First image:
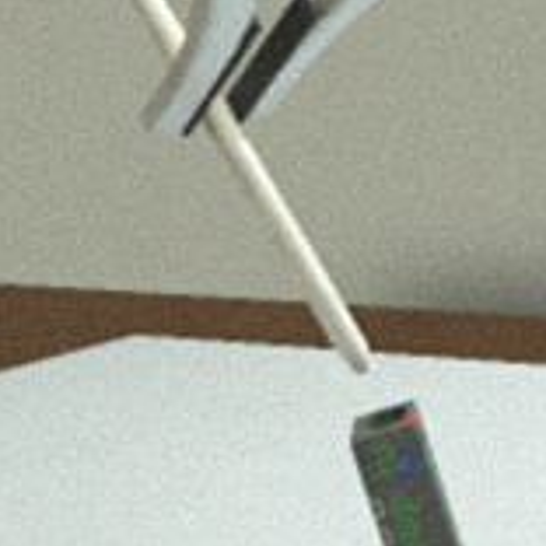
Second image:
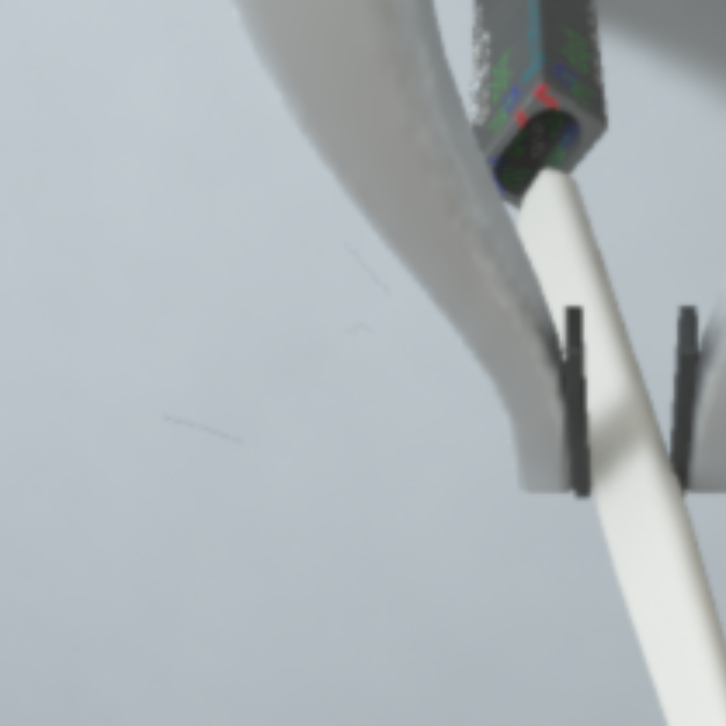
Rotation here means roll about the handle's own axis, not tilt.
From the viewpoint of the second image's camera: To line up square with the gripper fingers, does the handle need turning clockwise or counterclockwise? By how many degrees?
Counterclockwise, 33°
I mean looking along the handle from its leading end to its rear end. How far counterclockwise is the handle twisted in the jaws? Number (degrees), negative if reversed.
33
